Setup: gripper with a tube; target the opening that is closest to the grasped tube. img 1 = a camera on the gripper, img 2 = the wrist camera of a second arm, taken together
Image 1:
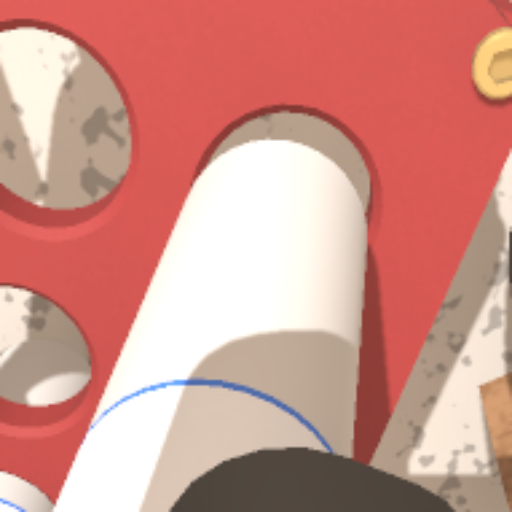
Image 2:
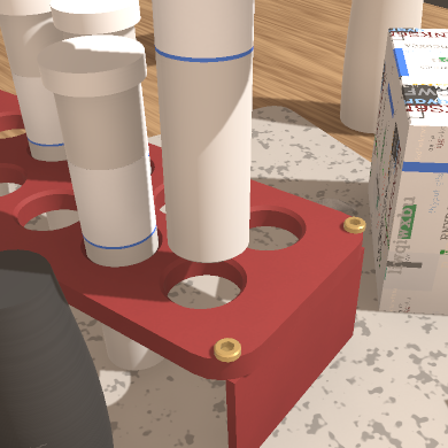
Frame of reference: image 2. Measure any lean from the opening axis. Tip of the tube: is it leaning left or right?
Left.
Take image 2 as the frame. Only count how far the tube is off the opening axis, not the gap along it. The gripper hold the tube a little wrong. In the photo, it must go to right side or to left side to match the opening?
Left side
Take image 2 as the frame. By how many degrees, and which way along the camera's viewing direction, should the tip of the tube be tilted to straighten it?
4° away from the camera
